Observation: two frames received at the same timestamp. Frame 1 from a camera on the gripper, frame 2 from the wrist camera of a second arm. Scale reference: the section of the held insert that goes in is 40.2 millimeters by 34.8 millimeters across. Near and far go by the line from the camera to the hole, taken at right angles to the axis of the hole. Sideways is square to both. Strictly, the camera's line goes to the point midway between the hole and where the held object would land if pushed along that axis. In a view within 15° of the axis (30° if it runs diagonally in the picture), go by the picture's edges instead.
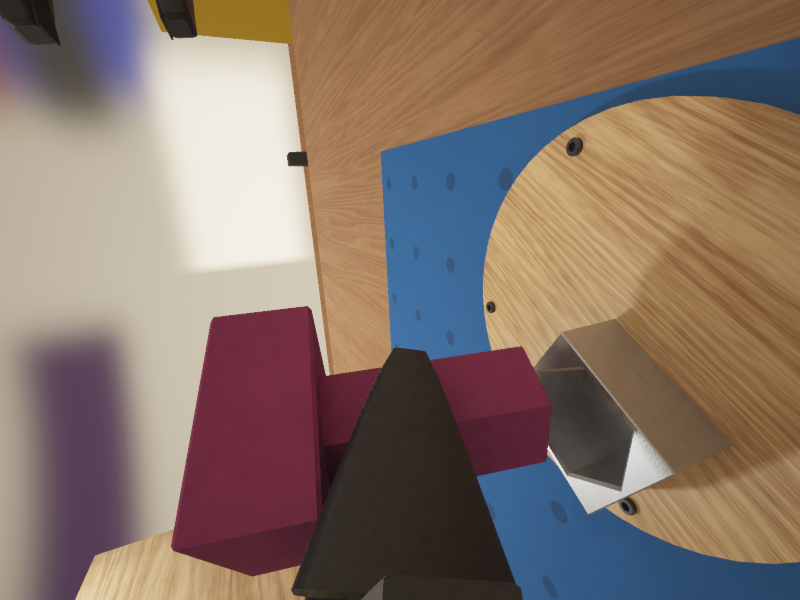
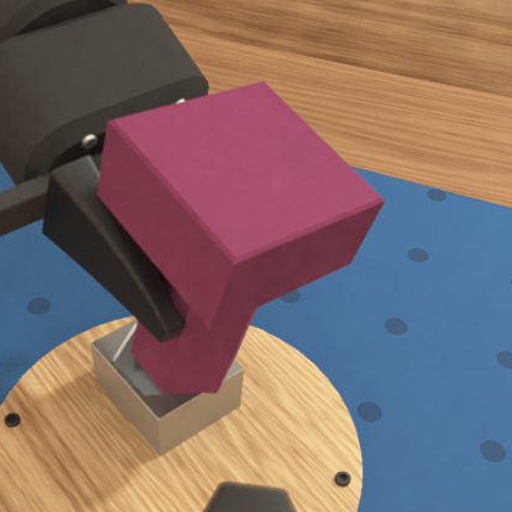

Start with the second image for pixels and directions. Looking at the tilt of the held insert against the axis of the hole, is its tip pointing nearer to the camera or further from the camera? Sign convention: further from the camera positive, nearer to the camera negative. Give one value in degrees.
+3.6
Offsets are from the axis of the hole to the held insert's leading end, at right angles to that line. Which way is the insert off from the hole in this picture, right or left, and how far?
Right, 6.6 mm
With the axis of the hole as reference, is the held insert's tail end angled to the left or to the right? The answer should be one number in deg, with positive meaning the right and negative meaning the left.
+11.4
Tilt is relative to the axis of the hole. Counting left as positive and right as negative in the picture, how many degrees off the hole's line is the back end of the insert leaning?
-11.4°
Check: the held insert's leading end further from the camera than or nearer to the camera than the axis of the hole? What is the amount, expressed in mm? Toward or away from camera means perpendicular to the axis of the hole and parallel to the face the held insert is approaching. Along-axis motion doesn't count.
nearer, 10.9 mm
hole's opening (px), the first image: (574, 424)
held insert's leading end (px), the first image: (520, 399)
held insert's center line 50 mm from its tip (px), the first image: (372, 425)
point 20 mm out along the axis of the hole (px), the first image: (526, 442)
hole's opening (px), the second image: (166, 355)
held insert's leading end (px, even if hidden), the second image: (184, 354)
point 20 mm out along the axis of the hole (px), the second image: (165, 321)
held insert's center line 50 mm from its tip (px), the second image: (215, 263)
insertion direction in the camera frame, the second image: [-0.05, 0.63, 0.78]
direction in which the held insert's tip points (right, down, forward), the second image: [-0.25, 0.57, 0.78]
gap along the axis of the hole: 13.8 mm
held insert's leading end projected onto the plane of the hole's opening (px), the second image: (184, 377)
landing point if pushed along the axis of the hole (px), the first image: (552, 389)
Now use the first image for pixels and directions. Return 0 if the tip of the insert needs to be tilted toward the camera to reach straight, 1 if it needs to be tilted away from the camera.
1
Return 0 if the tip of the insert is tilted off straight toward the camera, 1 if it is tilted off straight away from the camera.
0
